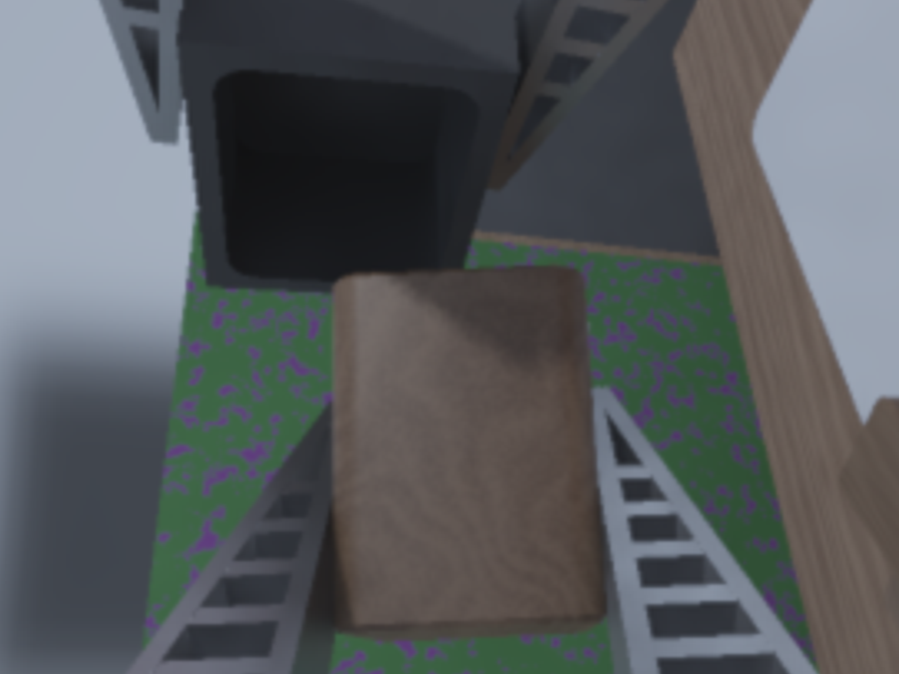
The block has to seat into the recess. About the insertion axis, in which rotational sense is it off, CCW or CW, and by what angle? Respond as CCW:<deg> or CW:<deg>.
CCW:13
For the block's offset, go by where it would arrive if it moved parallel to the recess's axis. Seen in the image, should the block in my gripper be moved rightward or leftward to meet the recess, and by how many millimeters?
Leftward, 23.0 mm
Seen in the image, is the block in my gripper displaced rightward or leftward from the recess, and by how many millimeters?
Rightward, 23.0 mm
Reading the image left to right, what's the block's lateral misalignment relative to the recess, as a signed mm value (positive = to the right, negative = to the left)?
+23.0 mm
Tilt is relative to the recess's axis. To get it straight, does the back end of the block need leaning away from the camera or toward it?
Toward the camera
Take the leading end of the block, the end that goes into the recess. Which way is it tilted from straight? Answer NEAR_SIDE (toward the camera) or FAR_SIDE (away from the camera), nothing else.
NEAR_SIDE
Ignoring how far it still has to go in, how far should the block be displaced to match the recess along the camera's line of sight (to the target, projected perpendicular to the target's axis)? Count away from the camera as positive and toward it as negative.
-13.5 mm
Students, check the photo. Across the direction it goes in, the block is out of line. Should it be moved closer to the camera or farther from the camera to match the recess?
Closer
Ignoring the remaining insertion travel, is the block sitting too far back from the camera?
Yes.
